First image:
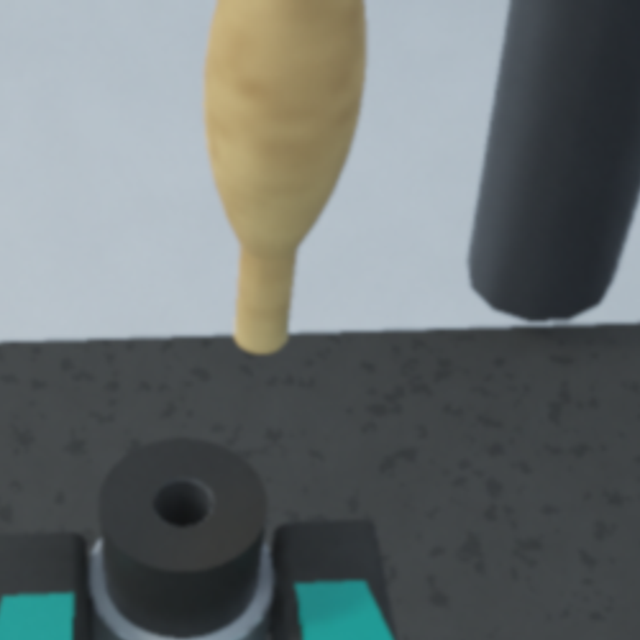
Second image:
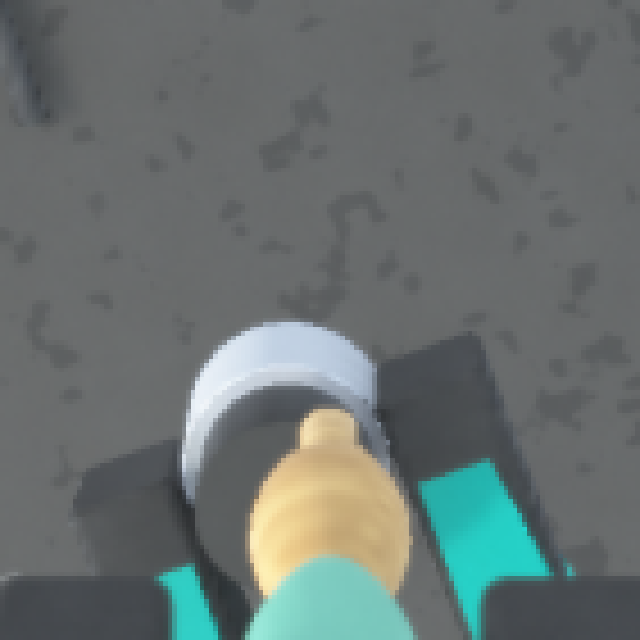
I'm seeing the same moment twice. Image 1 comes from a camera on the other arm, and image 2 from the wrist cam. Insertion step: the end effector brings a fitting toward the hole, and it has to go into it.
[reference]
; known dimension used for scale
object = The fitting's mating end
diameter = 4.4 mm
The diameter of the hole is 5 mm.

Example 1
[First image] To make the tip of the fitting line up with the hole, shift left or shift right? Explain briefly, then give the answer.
Tip at [260, 334], hole at [182, 502]
Gap along the axis ≈ 11.2 mm
Pushed straight in, it lands at [252, 428]
Its miss has a component of 65.3 px right
Scale that way ≈ 11.5 px/mm
Offset = 65.3 / 11.5 = 5.7 mm
Answer: Left
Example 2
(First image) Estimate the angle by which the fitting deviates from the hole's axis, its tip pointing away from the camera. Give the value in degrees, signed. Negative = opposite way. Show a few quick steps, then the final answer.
Tip at [260, 334]
20 mm back along its center line: [281, 111]
If it were straight, that would be at [281, 111]
The difference has a component of 0.0 px away from the camera
At about 9.07 px/mm, that's 0.0 / 9.07 = 0.0 mm
Its tail end leans asin(0.0 / 20) = 0° that way
Answer: 0
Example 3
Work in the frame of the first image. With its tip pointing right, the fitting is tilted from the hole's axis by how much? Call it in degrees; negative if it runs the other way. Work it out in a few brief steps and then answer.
Tip at [260, 334]
20 mm back along its center line: [281, 111]
If it were straight, that would be at [281, 111]
The difference has a component of 0.0 px right
At about 15.05 px/mm, that's 0.0 / 15.05 = 0.0 mm
Its tail end leans asin(0.0 / 20) = 0° that way
Answer: 0
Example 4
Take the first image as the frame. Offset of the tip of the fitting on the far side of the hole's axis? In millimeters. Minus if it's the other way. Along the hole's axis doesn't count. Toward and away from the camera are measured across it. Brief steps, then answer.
The first image: tip at [260, 334], hole at [182, 502]
The second image: tip at [329, 435], hole at [285, 509]
Let g be the gap along the axis, d the offset away from the first image's camera, and s the offset to the right in the first image
s ≈ 5.7 mm
In the first image it looks 13.6 mm out along the axis: 0.62 g + 0.78 d - 0.04 s = 13.6
In the second image it looks -5.6 mm out along the axis: 0.33 g - 0.9 d - 0.27 s = -5.6
Solving: g = 11.4 mm, d = 8.7 mm
Answer: 8.7
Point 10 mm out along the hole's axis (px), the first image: [184, 422]
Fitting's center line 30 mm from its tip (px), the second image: [330, 581]
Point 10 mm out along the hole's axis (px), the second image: [283, 554]
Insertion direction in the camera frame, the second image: [0.00, -0.26, 0.97]
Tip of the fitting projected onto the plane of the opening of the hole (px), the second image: [329, 390]
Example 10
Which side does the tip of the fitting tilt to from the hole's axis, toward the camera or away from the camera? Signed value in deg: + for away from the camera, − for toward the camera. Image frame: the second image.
0
